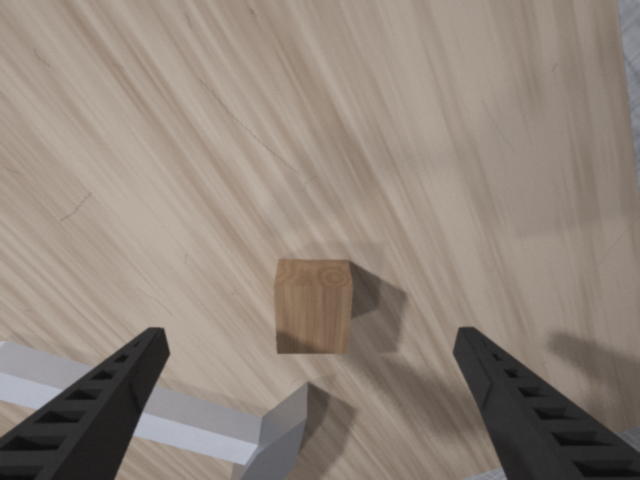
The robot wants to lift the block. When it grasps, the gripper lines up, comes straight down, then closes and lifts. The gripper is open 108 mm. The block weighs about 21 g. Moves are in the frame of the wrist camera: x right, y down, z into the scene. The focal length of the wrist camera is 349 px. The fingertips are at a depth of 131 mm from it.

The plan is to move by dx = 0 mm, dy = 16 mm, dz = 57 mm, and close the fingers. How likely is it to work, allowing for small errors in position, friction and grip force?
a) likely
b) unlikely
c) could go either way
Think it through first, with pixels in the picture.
Open fingertips: (214, 339) and (414, 339)
Their height above the table: 10 mm
Way in: clear.
The fingers overlap it by 14 mm from their tips.
Width at the pads: 34 mm
Once gripped, the pads press on it head-on.
Weight: about 21 g
Center of mass: (312, 306), 20 mm horizontally from the middle of where it's gripped
The pads can hold that.
Answer: a
